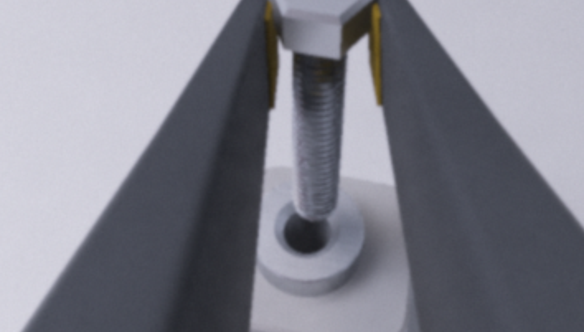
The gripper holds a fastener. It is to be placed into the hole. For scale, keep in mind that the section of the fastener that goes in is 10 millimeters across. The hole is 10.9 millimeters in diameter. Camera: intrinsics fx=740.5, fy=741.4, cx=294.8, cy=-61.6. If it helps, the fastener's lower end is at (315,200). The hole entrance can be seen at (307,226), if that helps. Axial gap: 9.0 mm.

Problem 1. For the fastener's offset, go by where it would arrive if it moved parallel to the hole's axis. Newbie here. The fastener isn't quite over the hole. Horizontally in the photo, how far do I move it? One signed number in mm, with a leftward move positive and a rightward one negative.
+2.0 mm
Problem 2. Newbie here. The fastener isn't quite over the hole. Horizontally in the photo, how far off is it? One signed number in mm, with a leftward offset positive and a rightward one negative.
-2.0 mm
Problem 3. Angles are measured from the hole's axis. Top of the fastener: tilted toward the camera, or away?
Toward
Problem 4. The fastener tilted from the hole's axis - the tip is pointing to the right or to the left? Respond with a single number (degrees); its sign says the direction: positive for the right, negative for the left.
-1
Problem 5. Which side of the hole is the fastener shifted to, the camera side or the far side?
The far side, 0.7 mm.
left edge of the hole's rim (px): (282,227)
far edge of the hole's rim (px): (306,204)
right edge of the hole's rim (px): (331,226)
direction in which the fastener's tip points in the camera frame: [0.00, 0.75, 0.66]
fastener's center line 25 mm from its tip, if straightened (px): (314,128)
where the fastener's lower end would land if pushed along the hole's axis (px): (315,223)
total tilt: 4°
